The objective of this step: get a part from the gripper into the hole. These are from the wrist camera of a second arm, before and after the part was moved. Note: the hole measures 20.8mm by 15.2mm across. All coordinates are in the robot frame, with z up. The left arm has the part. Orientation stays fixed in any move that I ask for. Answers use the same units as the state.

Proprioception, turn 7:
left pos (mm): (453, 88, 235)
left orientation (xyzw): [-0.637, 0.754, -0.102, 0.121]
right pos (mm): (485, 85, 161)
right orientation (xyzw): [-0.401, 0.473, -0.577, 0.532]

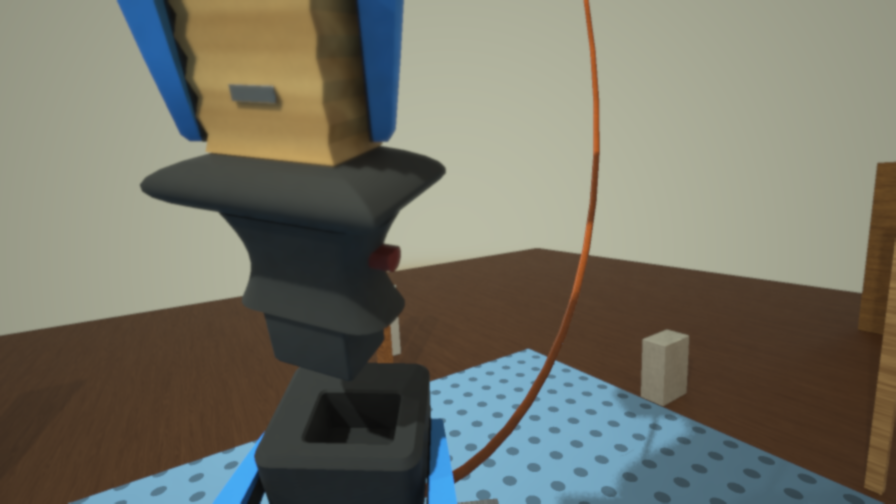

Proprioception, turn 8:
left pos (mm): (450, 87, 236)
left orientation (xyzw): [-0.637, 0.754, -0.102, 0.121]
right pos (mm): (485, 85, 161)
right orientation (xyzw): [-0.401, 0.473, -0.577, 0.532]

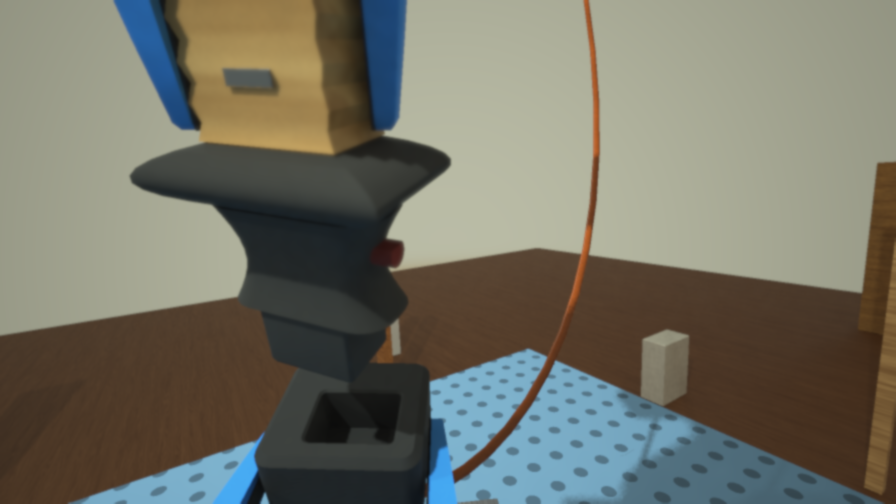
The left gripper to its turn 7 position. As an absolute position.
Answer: (453, 88, 235)
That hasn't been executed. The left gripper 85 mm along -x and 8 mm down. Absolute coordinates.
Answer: (365, 87, 228)
